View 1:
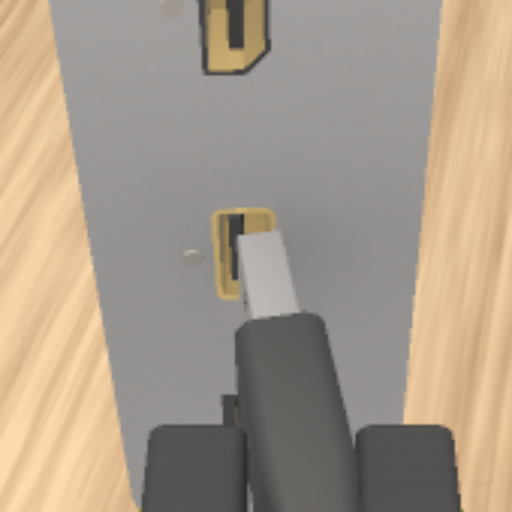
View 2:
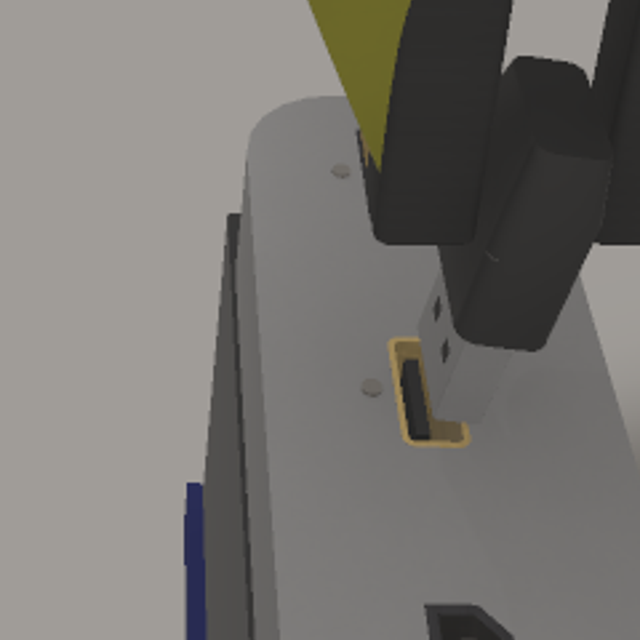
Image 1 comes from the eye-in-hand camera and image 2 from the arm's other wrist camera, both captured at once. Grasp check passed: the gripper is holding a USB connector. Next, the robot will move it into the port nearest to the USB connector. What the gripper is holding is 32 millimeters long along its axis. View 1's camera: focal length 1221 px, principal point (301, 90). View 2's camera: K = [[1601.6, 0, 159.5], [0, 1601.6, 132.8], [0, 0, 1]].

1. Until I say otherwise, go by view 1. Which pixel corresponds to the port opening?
(245, 255)
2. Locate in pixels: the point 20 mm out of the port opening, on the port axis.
(246, 422)
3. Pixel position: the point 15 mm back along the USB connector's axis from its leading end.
(284, 394)
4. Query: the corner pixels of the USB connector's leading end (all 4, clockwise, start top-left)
(236, 233), (281, 227), (282, 305), (239, 311)
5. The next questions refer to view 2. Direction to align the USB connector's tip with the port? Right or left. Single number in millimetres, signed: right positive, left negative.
-1.4
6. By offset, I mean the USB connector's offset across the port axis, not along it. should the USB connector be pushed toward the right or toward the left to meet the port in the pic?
toward the left
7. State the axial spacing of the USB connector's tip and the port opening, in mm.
2.2
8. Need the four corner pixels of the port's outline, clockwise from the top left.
(393, 341), (445, 343), (464, 442), (409, 441)
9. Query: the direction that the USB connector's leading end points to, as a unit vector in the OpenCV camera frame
[-0.18, 0.77, 0.62]
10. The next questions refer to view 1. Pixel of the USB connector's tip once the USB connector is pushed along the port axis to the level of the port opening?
(259, 254)
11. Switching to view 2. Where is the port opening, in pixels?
(427, 390)
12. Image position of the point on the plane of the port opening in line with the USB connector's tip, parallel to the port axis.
(443, 390)
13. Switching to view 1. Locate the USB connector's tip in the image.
(260, 270)
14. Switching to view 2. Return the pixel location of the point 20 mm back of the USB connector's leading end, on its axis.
(513, 218)
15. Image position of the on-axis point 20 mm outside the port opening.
(461, 232)
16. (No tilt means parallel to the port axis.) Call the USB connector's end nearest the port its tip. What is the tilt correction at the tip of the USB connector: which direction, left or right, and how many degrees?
Right, 8°
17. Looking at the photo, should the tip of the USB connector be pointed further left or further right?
It should be pointed further right.
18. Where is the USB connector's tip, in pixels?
(447, 374)
